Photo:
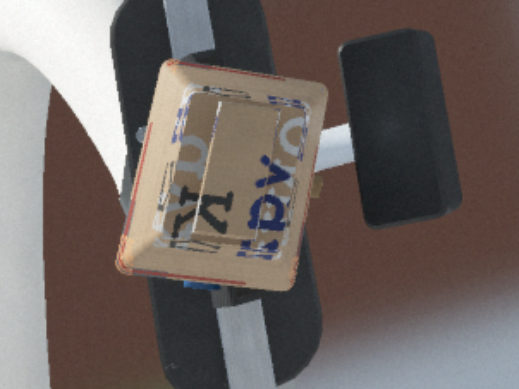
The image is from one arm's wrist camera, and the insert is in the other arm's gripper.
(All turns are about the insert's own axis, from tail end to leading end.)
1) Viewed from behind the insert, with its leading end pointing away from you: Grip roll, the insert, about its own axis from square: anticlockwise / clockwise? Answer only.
Anticlockwise
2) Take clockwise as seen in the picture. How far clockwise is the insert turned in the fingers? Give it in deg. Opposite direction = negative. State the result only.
21.6
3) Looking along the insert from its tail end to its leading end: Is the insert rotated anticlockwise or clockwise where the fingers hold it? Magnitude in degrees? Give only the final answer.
21.6° anticlockwise
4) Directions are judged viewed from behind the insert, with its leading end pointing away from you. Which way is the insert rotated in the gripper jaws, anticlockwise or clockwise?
Anticlockwise
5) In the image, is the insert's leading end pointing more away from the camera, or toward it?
Toward
